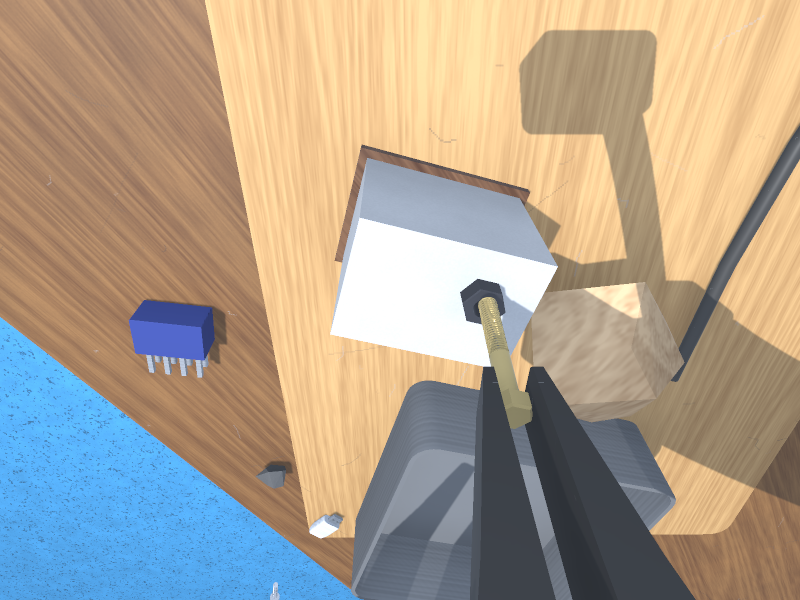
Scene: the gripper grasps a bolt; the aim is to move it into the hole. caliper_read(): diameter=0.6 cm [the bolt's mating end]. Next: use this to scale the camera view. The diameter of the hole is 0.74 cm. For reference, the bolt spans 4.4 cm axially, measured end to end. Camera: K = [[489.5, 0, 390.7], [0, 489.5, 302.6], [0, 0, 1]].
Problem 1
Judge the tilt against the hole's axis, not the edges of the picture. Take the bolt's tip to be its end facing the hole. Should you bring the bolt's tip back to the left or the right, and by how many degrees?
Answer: The left, 1.9°

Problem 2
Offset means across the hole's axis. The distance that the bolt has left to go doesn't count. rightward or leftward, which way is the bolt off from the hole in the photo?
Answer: rightward

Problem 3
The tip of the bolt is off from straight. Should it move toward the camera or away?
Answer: away

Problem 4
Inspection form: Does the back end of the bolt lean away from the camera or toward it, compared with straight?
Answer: The back end leans 5.7° away from the camera.

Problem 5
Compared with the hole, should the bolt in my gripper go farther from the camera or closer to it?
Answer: It should go farther from the camera.

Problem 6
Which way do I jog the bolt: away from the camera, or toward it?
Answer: away

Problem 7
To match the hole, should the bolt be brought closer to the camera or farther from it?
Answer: Farther
